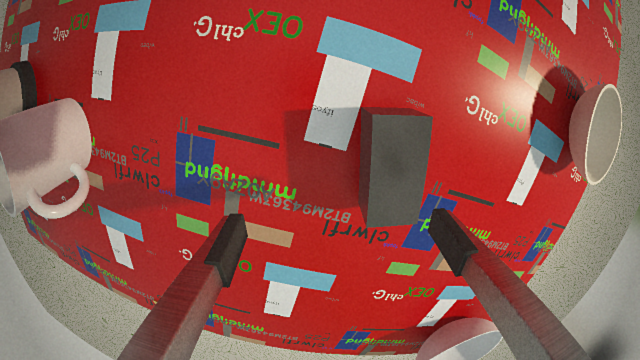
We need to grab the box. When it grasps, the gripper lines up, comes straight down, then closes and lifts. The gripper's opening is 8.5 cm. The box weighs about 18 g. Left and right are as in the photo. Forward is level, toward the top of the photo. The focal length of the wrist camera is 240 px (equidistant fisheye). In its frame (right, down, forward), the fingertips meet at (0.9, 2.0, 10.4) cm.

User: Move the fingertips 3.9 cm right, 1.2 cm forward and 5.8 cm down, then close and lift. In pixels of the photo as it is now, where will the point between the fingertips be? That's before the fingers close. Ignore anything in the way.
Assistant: (391, 156)

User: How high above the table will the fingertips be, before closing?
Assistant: 0.5 cm

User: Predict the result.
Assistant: It's held firmly, and lifts cleanly.

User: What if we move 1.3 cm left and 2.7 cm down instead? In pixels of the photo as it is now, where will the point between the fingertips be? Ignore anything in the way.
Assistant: (312, 196)

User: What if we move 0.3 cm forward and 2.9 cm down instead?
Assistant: (336, 189)

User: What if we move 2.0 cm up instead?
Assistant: (346, 255)

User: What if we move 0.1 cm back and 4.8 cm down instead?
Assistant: (333, 181)

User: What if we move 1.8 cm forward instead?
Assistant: (343, 187)

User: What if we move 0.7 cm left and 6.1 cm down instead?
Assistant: (321, 172)

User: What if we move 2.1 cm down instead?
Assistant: (337, 200)

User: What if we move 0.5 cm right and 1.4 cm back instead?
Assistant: (351, 248)
